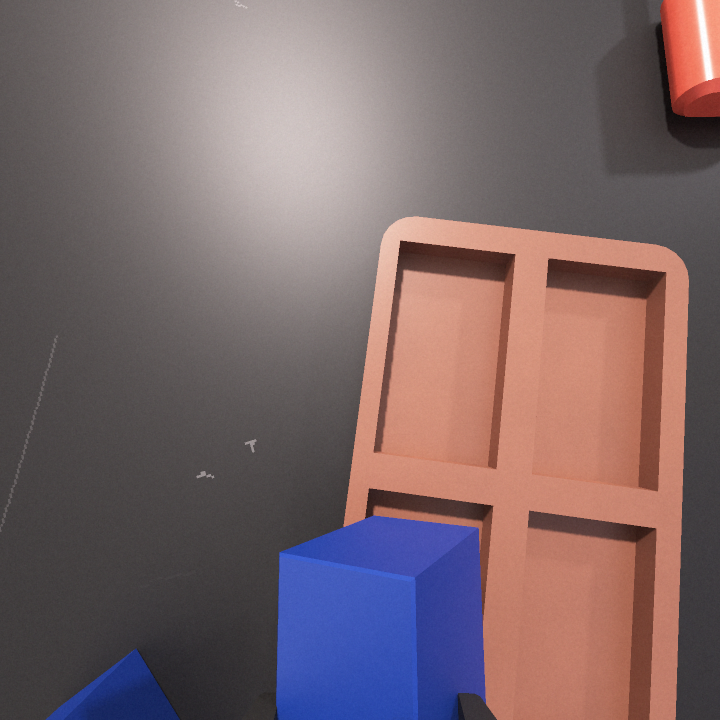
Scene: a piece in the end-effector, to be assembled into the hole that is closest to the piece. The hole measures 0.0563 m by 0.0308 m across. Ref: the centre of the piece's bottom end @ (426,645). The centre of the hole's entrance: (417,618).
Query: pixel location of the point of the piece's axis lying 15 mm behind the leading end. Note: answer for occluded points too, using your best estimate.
(395,683)
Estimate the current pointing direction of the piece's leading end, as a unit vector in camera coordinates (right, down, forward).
[0.50, 0.12, 0.86]
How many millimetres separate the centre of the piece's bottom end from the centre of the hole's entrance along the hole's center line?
15 mm
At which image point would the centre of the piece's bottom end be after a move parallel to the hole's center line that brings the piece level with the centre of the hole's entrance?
(418,614)
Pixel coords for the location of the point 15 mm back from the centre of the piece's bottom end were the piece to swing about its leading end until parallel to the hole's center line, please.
(438,691)
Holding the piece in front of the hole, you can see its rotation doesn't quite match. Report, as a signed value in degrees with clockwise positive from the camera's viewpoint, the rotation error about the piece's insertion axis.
-8 degrees
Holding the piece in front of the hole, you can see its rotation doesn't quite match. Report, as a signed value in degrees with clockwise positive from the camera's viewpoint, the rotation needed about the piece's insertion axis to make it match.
+8 degrees
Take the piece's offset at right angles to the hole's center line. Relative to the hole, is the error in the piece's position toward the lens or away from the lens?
Toward the lens
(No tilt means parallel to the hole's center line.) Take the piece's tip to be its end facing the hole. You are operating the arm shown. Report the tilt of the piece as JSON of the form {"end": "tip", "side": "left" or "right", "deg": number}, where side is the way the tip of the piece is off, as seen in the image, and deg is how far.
{"end": "tip", "side": "right", "deg": 28}
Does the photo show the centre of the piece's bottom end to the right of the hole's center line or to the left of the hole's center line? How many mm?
0 mm
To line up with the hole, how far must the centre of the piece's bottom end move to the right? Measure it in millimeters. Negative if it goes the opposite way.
0
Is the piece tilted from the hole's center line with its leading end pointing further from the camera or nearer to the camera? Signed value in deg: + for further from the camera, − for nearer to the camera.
8
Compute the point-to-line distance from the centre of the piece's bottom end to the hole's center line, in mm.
1 mm
